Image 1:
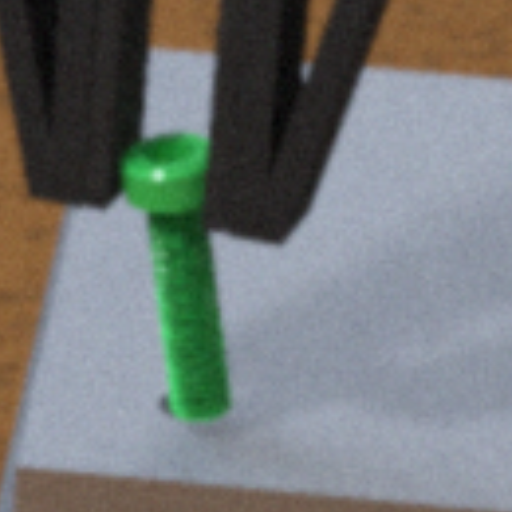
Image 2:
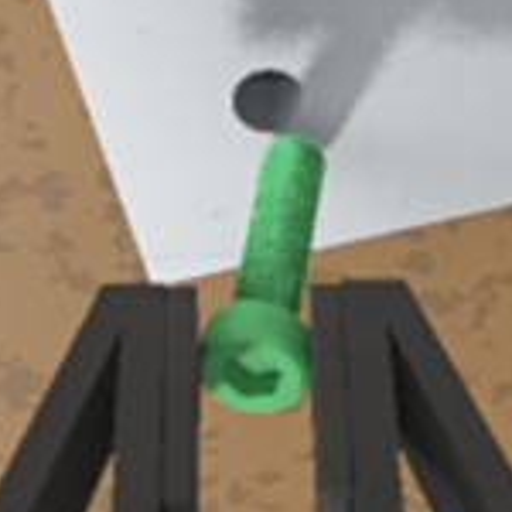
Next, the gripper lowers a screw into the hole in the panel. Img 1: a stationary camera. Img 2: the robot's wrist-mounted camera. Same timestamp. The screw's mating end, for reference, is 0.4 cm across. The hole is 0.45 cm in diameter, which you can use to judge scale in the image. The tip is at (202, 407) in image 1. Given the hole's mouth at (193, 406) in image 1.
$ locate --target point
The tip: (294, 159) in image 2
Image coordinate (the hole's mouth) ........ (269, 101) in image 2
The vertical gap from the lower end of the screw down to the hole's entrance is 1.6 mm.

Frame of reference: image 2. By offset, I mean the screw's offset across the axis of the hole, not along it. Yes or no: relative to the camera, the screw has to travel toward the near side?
Yes
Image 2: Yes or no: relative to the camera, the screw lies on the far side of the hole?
Yes
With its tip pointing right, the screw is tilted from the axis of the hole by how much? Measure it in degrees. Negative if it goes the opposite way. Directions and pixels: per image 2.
+9
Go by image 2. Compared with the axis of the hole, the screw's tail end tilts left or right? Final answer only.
Left
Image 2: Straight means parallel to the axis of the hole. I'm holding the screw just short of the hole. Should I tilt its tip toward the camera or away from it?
Away from the camera.
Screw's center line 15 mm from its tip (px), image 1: (175, 200)
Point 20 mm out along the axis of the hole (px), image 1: (216, 121)
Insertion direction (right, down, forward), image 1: [-0.07, 0.94, 0.32]
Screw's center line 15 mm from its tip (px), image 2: (260, 332)
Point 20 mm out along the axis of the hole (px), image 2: (275, 297)
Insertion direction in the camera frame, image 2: [0.00, -0.54, 0.84]
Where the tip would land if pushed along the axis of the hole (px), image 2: (294, 145)
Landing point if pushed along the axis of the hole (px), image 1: (200, 429)
